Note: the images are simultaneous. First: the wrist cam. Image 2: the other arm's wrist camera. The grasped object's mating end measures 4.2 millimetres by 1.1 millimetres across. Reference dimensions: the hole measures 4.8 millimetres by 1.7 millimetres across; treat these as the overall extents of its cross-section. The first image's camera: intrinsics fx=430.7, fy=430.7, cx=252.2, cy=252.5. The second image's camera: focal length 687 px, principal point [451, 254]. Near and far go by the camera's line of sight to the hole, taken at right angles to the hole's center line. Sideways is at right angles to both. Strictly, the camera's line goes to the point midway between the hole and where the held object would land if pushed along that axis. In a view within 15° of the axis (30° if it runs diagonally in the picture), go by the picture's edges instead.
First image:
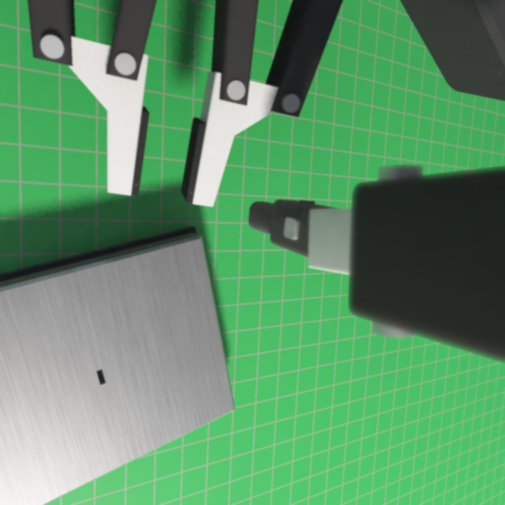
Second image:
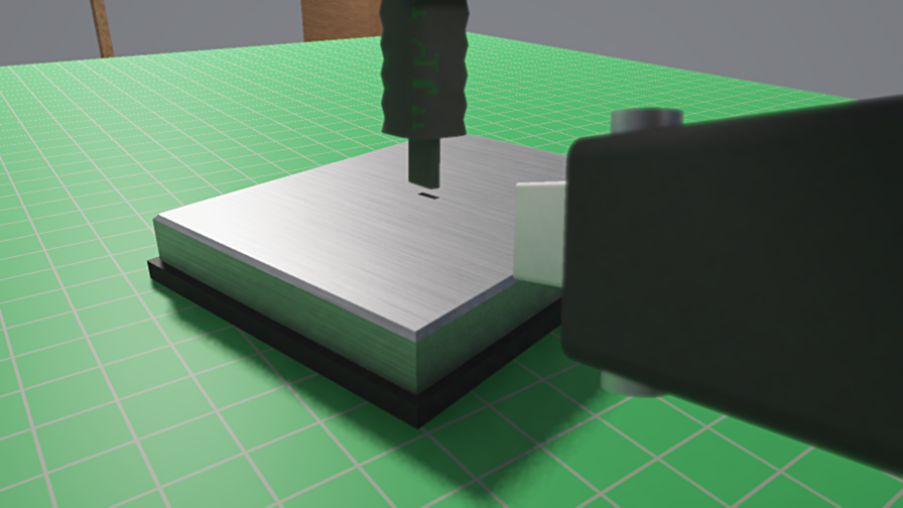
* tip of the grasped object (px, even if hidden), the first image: [252, 213]
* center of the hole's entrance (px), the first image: [101, 377]
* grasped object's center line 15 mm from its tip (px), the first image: [278, 220]
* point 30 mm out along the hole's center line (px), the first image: [126, 421]
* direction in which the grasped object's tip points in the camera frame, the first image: [-0.45, -0.21, 0.87]
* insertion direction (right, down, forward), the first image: [-0.51, -0.12, 0.85]
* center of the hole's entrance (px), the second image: [428, 195]
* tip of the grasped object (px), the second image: [423, 185]
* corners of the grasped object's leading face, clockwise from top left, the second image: [408, 182], [416, 181], [439, 188], [431, 189]
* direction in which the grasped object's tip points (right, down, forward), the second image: [-0.01, 0.95, 0.32]
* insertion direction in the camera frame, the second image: [-0.01, 0.91, 0.42]
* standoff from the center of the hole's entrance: 24.1 mm
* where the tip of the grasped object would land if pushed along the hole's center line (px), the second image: [425, 377]
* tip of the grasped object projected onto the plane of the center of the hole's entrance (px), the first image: [215, 210]
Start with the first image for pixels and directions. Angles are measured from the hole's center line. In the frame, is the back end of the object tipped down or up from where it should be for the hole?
down
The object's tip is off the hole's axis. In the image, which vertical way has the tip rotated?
Up
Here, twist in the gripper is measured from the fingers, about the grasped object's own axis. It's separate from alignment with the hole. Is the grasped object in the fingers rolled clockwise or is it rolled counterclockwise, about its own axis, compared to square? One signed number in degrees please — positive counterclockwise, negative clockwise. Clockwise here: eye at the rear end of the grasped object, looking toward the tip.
0.4
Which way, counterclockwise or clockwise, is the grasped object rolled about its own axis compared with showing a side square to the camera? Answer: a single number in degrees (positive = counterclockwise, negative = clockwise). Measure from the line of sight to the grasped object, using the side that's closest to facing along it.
11.9
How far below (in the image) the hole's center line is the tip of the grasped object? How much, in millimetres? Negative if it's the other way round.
-63.6
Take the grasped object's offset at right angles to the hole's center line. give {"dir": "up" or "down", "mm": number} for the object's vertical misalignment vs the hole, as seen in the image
{"dir": "up", "mm": 63.6}
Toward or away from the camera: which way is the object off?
Away from the camera
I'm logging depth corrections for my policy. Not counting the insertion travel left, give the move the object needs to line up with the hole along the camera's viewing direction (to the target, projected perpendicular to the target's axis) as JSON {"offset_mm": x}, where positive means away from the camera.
{"offset_mm": -3.0}
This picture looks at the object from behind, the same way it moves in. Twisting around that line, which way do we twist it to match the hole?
Counterclockwise.
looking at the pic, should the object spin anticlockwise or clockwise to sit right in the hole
anticlockwise
